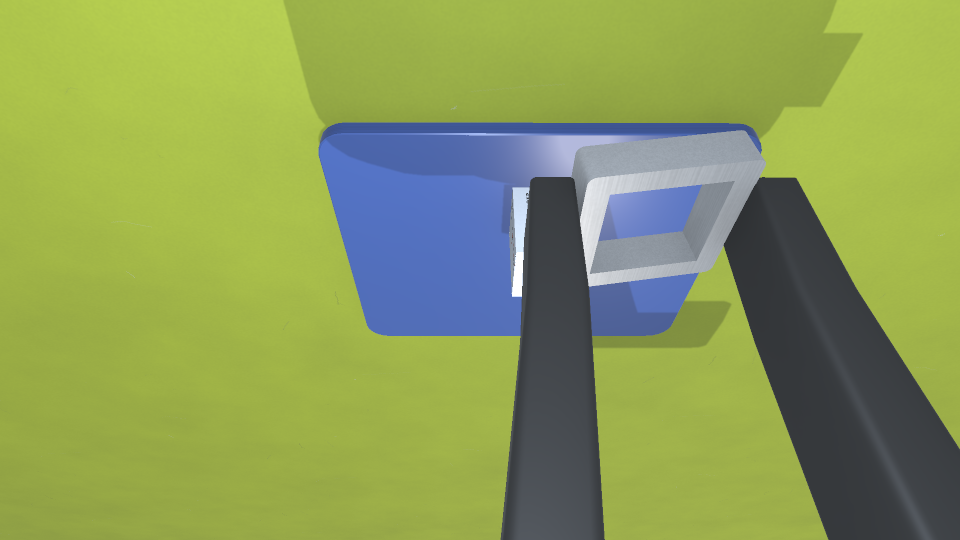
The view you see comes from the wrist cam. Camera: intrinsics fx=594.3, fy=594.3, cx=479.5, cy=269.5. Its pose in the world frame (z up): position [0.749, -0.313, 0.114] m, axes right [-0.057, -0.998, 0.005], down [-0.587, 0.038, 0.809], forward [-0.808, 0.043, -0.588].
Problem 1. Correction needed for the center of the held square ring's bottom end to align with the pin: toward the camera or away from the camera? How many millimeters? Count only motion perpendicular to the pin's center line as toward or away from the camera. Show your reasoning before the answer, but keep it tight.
Leading end at (643, 199), pin at (551, 275)
Gap along the axis ≈ 2.9 mm
Pushed straight on, it lands at (641, 189)
Its miss has a component of 70.3 px toward the camera
Scale that way ≈ 2.65 px/mm
Offset = 70.3 / 2.65 = 26.5 mm
Answer: Away, 26.5 mm

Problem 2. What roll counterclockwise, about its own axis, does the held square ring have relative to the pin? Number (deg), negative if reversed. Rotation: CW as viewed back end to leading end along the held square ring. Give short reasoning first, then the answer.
Across its leading end, its midline runs from (565, 208) to (719, 191)
Matched to the pin, that would run from (565, 208) to (719, 191)
So it's rolled about 0°
Answer: 0

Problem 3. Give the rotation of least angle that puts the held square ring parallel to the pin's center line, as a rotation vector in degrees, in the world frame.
[-9, -1, 0]

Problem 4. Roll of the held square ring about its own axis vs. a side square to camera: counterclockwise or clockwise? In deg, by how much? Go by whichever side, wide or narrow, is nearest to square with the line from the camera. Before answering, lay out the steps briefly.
Across its leading end, its midline runs from (565, 208) to (719, 191)
Square to the camera, that would run from (569, 232) to (723, 164)
So it's rolled about 28° clockwise
Answer: Clockwise, 28°

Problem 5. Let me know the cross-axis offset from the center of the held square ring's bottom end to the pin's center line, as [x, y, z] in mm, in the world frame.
[-30.3, 17.7, 0.0]

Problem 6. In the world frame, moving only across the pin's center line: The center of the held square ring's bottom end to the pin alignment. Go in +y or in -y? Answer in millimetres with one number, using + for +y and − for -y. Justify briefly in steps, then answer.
Move right ≈ -23.0 mm, along [0.18, -0.98, 0.00]
Move away from the camera ≈ 26.5 mm, along [-0.98, -0.18, 0.00]
y: -23.0 × -0.98 + 26.5 × -0.18 = 17.8 mm
Answer: 17.8

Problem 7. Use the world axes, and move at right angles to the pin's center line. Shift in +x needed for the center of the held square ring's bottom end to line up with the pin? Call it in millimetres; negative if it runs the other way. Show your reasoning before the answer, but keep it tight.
Move right ≈ -23.0 mm, along [0.18, -0.98, 0.00]
Move away from the camera ≈ 26.5 mm, along [-0.98, -0.18, 0.00]
x: -23.0 × 0.18 + 26.5 × -0.98 = -30.1 mm
Answer: -30.1

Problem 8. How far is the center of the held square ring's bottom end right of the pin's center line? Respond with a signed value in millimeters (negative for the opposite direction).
23.0

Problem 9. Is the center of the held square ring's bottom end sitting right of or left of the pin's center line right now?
Right

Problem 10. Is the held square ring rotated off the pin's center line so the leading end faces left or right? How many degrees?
Left, 9°
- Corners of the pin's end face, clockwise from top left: (516, 252), (596, 252), (584, 296), (511, 296)
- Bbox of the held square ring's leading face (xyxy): [556, 128, 748, 259]
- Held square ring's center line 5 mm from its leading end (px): (651, 217)
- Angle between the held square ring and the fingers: 9°
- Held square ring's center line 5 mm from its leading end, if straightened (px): (647, 217)
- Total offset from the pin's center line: 35.1 mm
